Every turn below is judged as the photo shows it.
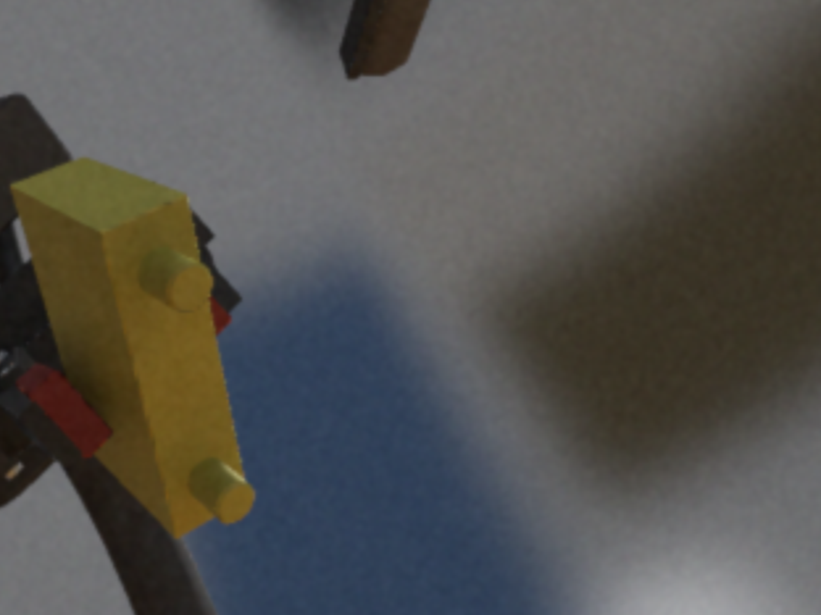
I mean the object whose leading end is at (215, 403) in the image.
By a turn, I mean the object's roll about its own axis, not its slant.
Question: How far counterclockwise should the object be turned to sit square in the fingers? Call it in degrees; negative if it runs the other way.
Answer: 20
